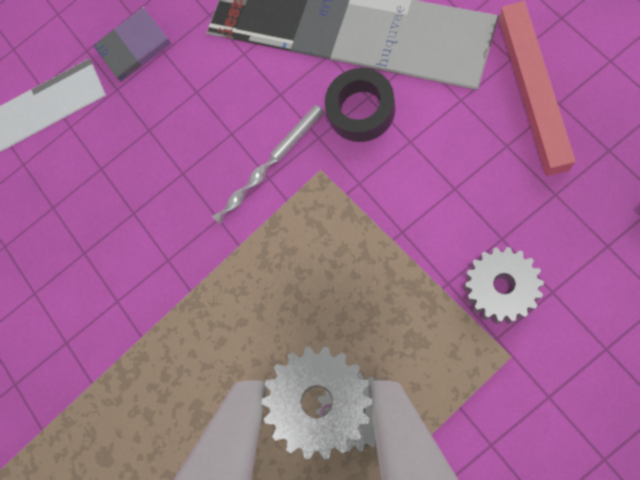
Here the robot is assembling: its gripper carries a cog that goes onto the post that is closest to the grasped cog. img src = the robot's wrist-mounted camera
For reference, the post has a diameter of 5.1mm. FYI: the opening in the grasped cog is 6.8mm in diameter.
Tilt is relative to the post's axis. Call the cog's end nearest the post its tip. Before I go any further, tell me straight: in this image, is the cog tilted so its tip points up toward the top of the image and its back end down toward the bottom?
No
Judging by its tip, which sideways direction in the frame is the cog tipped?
Left
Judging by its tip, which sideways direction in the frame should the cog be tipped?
Right
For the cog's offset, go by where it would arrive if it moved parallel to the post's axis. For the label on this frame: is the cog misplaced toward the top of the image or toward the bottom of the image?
Top
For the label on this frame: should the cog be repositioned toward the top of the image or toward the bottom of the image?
Bottom
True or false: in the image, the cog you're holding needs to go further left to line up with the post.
False
